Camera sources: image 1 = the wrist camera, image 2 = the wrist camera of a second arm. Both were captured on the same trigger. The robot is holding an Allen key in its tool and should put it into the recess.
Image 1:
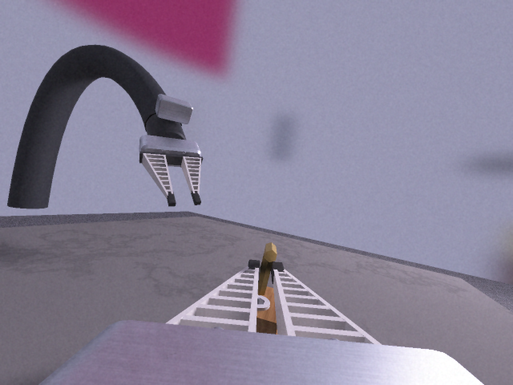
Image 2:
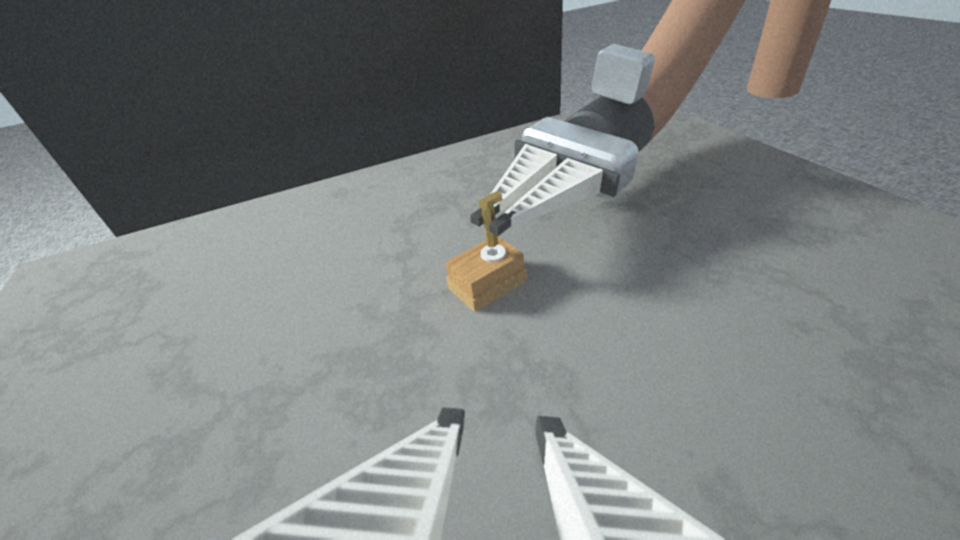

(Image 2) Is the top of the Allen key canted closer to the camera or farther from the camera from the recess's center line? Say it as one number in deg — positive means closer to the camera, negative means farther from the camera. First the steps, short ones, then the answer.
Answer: If it were straight, the Allen key would be seen about 53° from end-on
It's seen about 60° from end-on
Its top leans 60 - 53 = 7° farther from the camera, so its tip points closer to the camera
Answer: -7

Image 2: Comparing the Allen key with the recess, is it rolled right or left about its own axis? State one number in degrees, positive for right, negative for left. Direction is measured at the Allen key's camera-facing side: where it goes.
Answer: 12
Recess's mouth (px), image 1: [258, 301]
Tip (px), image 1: [259, 292]
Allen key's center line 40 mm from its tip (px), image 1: [271, 246]
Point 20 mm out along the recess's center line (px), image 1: [261, 276]
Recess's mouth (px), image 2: [493, 251]
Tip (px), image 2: [492, 245]
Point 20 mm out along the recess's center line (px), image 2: [491, 231]
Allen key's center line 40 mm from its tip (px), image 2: [486, 198]
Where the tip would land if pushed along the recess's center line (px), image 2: [493, 251]
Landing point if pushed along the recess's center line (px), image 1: [258, 300]
